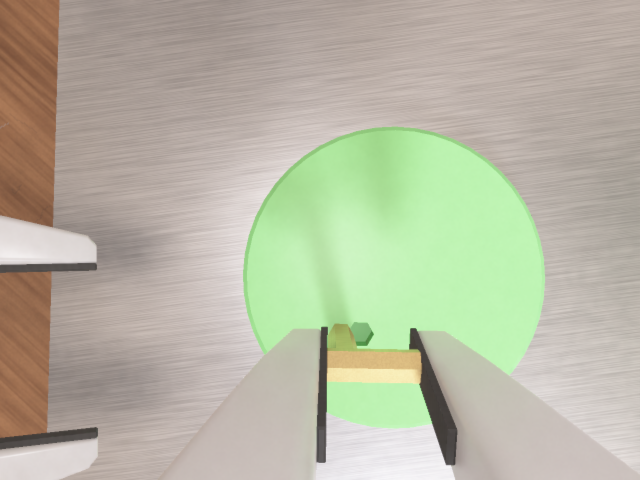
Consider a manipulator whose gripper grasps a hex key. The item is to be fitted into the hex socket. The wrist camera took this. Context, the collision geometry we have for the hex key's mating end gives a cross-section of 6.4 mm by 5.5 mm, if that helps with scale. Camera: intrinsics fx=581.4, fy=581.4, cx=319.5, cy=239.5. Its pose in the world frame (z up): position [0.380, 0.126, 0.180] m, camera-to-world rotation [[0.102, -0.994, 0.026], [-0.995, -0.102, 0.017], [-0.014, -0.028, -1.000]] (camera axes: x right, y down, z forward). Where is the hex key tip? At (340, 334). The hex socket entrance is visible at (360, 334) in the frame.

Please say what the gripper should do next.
Shift the hex key 5.0 mm right. Then push it straight in.

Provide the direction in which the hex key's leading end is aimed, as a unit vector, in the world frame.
[0.01, 0.00, -1.00]

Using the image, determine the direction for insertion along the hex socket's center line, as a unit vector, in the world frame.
[0.00, 0.00, -1.00]

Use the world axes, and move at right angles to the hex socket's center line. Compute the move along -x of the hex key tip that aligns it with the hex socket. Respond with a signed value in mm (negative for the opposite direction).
-0.5

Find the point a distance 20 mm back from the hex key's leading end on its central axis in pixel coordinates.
(342, 347)

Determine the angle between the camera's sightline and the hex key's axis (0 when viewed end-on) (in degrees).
8

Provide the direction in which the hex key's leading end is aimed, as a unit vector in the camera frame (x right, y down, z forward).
[0.02, 0.02, 1.00]

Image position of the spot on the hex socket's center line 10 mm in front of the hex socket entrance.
(362, 339)

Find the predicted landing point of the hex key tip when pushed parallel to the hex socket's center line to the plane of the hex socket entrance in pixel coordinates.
(340, 334)
